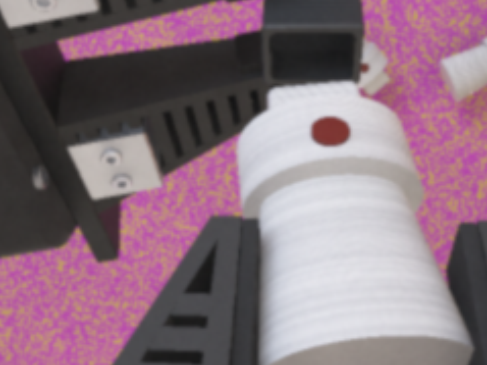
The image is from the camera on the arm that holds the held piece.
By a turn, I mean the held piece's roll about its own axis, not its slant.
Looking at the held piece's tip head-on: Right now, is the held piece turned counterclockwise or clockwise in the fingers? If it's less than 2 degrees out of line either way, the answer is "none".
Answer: none
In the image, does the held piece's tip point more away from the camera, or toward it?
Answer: away
